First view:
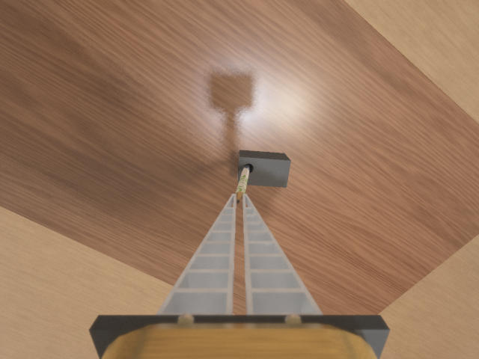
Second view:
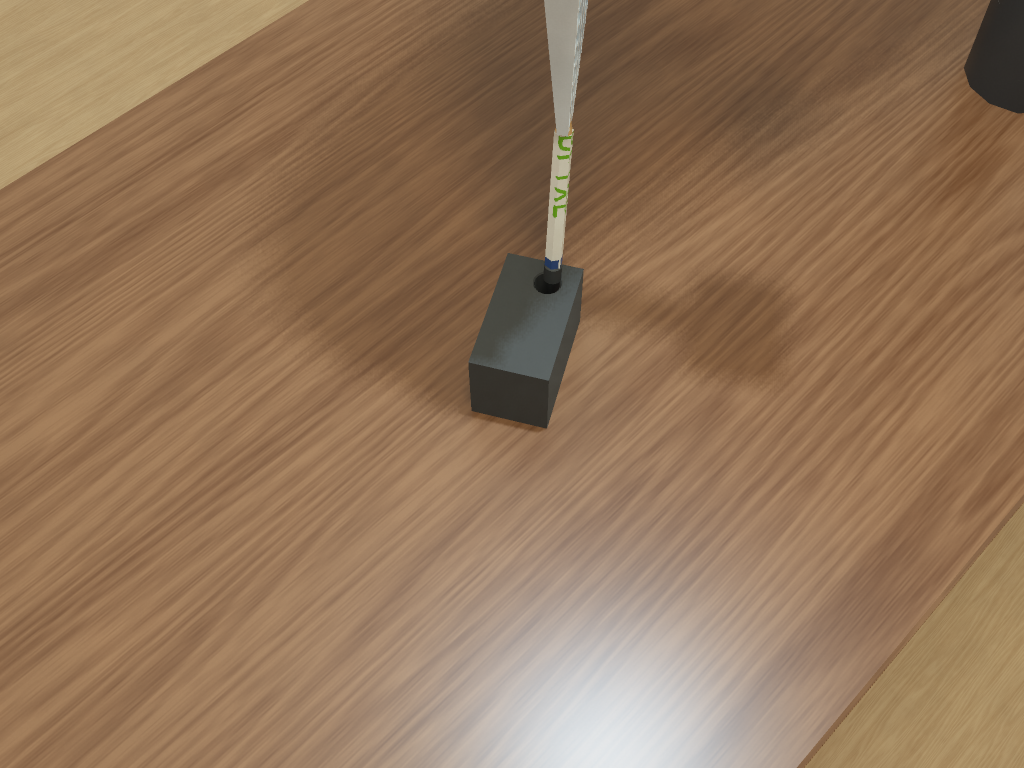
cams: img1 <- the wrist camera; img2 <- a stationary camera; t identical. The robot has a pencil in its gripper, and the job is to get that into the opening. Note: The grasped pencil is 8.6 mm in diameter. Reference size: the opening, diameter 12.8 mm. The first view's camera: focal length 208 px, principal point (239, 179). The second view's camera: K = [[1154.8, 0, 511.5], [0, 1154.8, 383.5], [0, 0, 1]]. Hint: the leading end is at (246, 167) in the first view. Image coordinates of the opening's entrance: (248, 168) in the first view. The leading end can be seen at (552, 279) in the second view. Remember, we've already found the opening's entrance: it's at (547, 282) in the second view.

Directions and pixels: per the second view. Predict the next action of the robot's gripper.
Tilt the pencil's back end 6° to the near side, pivoting on its leading end. Move the pencil 2 mm left and 2 mm to the near side. Then guide it straight in.
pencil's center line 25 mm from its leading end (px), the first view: (245, 173)
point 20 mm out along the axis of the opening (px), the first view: (249, 173)
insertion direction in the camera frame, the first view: [0.00, -0.35, 0.94]
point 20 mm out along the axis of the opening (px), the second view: (548, 256)
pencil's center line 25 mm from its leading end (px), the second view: (555, 241)
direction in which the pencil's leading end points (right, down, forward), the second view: [-0.03, 0.63, 0.78]
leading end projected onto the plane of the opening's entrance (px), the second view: (552, 279)
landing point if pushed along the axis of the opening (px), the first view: (246, 167)
